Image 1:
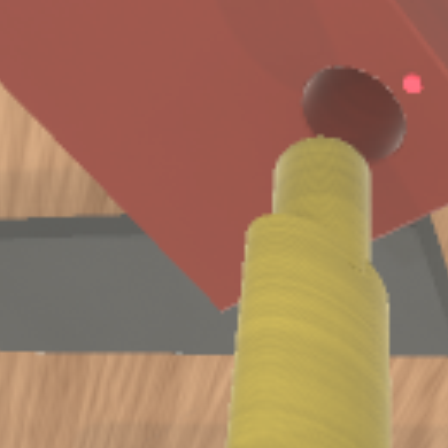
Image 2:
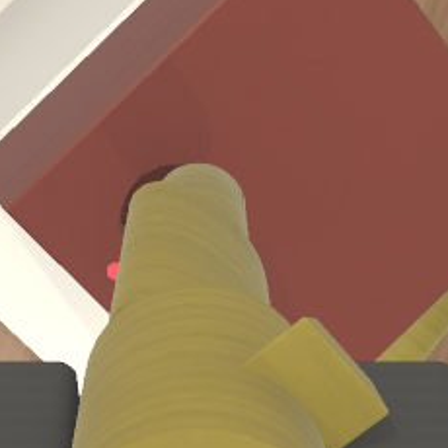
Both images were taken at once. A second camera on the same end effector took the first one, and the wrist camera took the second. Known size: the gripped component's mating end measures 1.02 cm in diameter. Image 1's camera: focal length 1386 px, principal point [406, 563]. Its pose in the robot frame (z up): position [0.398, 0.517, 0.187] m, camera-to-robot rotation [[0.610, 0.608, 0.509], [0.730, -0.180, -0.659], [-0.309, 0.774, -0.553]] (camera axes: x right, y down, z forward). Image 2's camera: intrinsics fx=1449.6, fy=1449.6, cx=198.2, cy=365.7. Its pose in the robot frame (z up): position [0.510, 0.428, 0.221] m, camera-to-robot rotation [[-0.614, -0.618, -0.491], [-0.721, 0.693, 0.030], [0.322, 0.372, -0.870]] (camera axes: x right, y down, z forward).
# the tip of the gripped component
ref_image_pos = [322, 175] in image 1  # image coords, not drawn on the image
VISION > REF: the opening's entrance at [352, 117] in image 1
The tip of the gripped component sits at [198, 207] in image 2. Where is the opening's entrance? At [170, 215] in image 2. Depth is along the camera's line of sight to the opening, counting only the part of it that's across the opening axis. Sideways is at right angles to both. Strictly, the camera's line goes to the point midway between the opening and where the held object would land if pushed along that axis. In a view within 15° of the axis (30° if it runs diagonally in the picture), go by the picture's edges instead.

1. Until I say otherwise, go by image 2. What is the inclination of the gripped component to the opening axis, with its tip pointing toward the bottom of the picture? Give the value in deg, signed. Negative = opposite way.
-0.8
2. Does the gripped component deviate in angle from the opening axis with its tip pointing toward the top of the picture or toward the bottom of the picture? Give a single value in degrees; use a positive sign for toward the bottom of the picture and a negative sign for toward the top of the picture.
-0.8
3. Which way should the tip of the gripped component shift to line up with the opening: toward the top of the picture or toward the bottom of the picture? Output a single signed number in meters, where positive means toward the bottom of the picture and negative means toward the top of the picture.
+0.0028
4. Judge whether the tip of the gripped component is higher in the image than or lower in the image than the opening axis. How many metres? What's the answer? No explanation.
Higher, 0.0028 m
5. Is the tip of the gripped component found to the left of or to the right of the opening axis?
Right
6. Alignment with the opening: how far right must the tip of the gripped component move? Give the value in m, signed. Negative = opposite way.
-0.0011
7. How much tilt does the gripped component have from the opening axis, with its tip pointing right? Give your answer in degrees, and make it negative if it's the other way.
+18.8
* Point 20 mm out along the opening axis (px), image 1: [285, 237]
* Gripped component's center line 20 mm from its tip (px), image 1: [318, 306]
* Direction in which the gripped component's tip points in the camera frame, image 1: [-0.01, -0.81, 0.59]
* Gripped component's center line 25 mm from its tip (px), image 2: [198, 288]
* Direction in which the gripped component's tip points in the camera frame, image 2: [0.00, -0.41, 0.91]
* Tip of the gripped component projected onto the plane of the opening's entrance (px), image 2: [179, 190]
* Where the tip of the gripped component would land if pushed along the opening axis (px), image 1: [343, 137]
